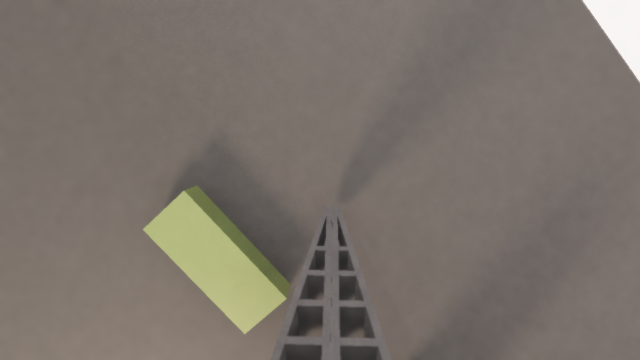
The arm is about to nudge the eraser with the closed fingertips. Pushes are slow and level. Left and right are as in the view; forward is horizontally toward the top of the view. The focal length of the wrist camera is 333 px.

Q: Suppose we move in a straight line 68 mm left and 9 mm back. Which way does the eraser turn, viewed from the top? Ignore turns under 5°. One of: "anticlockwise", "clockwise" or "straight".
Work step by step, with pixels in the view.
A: The push goes from (332, 215) to (164, 235).
In the view, it goes mostly left.
The center of mass is at (220, 258).
The push's line passes above the center of mass.
Pushing left, above the center of mass, turns it counterclockwise.
Answer: anticlockwise

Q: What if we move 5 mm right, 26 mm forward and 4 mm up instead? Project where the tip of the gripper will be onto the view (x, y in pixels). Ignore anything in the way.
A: (345, 150)
